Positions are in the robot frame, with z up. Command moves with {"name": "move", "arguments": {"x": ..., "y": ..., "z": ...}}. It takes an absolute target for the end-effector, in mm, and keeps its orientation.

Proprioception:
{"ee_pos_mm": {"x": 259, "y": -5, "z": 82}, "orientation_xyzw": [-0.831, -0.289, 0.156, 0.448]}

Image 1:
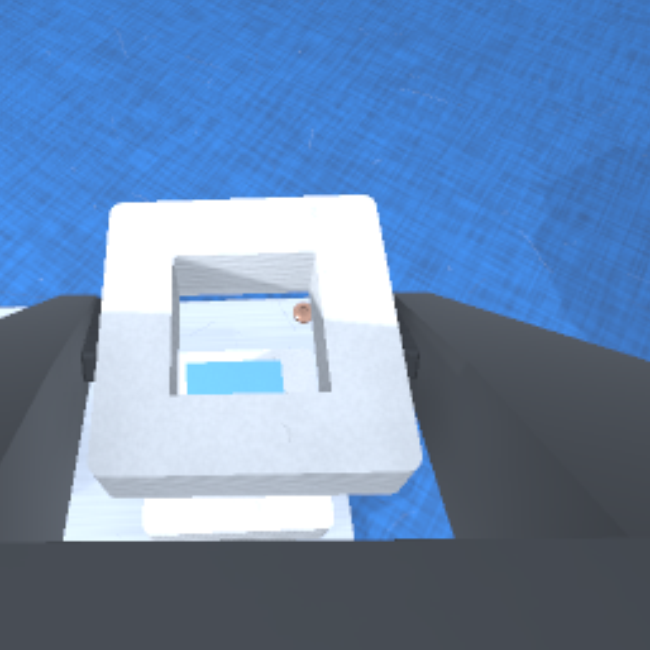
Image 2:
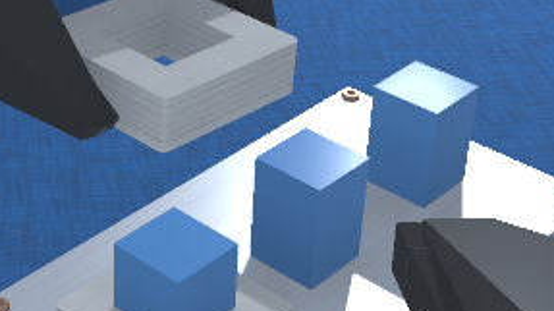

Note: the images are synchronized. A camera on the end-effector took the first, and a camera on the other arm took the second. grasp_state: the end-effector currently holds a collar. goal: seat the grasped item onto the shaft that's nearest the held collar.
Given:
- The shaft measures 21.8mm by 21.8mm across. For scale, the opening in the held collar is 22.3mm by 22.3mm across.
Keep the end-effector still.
{"name": "move", "arguments": {"x": 259, "y": -5, "z": 82}}

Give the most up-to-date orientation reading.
[-0.831, -0.289, 0.156, 0.448]
